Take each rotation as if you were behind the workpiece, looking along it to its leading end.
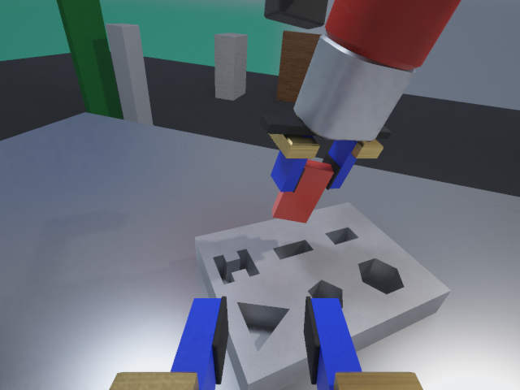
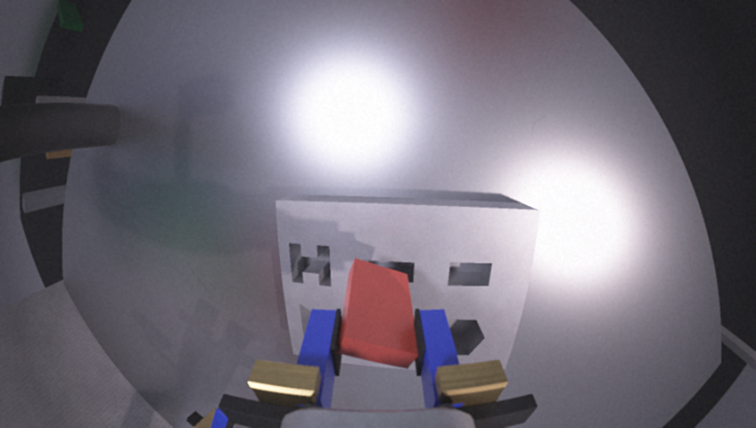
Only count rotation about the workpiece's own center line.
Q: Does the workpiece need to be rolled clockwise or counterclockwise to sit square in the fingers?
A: counterclockwise
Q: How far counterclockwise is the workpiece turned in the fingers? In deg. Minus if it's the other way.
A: -20.8
